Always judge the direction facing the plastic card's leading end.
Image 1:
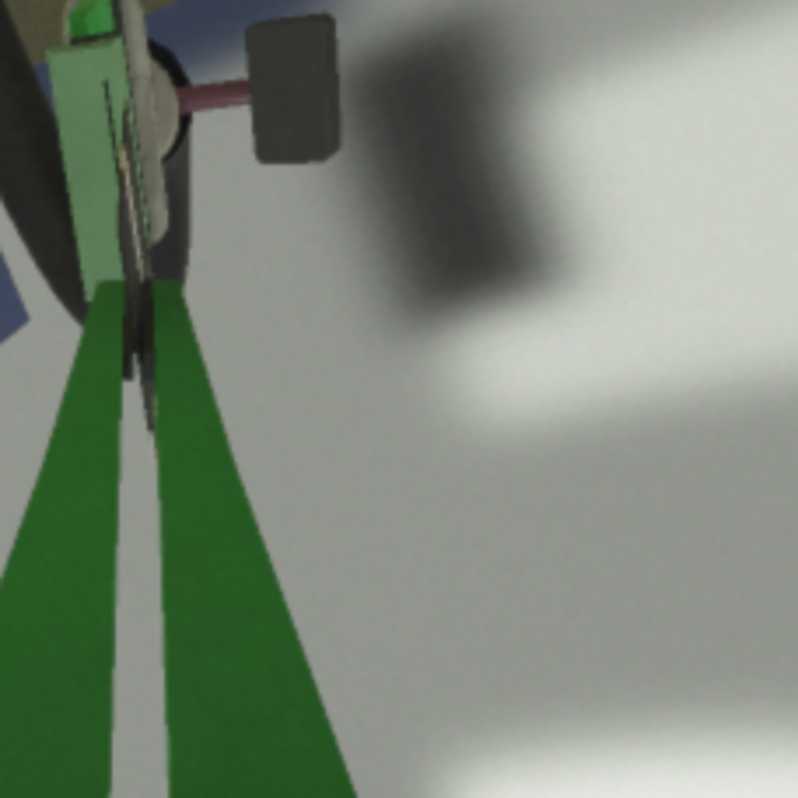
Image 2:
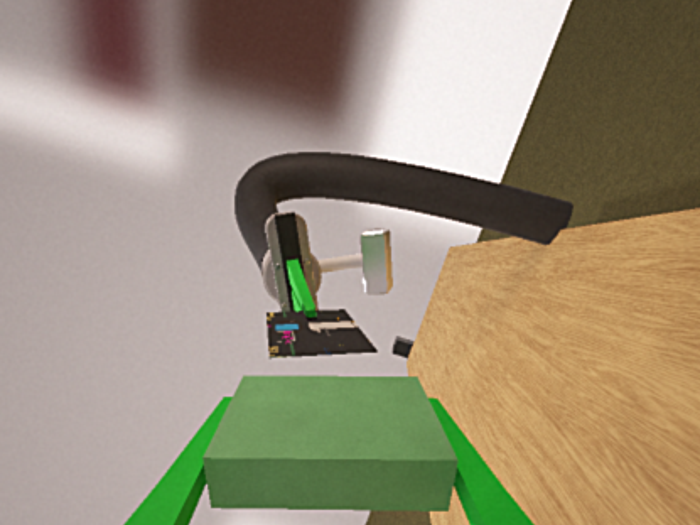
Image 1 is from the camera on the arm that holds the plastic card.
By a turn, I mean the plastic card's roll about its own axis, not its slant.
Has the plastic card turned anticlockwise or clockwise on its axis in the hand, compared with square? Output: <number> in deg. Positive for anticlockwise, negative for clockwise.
-7.4

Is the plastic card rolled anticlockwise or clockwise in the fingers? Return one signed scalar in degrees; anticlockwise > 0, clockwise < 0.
-7.4
